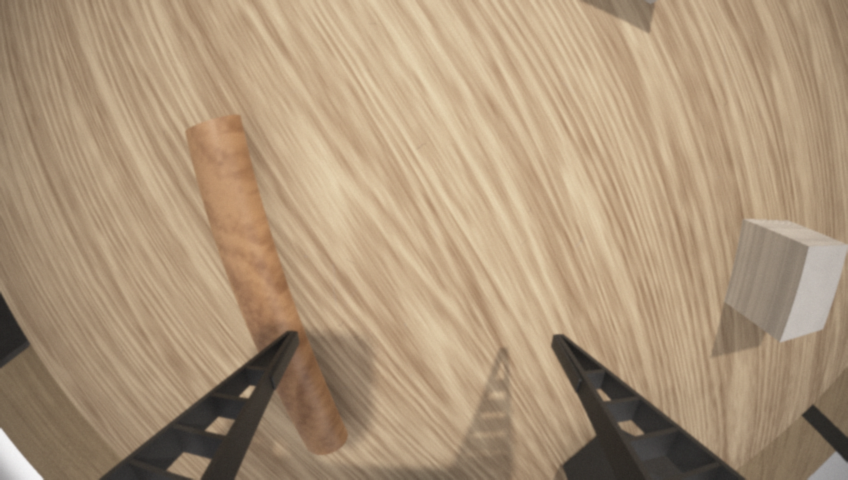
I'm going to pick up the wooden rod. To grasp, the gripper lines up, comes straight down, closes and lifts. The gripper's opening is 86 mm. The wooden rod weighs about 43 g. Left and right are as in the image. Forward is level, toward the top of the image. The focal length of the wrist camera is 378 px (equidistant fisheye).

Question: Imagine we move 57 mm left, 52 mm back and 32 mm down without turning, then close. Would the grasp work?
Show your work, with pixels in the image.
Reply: Open fingertips: (228, 382) and (394, 397)
Their height above the table: 12 mm
Way in: clear.
The fingers overlap it by 12 mm from their tips.
Width at the pads: 25 mm
Once gripped, the pads press on it about 15° from head-on.
Weight: about 43 g
Center of mass: (267, 307), 47 mm horizontally from the middle of where it's gripped
The pads can hold that.
Answer: Yes
